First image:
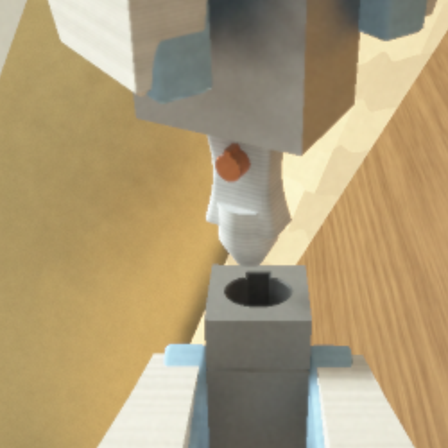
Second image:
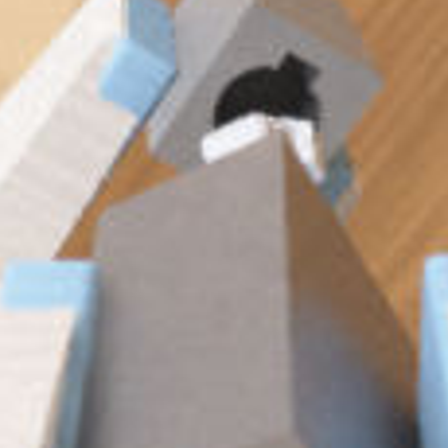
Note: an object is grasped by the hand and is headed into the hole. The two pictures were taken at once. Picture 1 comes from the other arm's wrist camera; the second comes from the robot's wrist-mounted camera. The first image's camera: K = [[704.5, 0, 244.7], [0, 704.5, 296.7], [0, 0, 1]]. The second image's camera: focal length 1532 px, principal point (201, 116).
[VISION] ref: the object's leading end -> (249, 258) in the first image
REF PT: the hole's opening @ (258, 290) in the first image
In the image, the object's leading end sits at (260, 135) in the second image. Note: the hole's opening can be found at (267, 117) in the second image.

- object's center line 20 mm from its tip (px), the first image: (246, 114)
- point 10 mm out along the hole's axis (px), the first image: (258, 221)
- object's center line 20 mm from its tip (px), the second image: (261, 277)
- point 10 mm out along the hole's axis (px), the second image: (282, 162)
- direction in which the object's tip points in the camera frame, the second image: [0.03, -0.49, 0.87]
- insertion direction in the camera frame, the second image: [-0.08, -0.35, 0.93]
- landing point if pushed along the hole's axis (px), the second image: (253, 114)
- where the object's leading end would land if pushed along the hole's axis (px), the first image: (249, 291)

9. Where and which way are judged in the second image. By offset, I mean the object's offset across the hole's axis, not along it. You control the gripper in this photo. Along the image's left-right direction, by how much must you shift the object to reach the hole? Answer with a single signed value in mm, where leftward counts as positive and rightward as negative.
-1.0 mm

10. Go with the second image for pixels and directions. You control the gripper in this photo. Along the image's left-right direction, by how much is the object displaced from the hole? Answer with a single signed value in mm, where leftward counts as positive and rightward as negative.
+1.0 mm

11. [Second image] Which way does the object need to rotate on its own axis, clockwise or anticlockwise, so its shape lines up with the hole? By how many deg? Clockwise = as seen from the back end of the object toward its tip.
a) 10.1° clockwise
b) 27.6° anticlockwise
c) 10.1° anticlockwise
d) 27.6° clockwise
b

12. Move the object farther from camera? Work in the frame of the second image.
Yes

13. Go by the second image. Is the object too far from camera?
No

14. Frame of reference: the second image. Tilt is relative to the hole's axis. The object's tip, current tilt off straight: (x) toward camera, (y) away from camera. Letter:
x

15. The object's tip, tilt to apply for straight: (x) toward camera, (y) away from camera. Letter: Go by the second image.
y
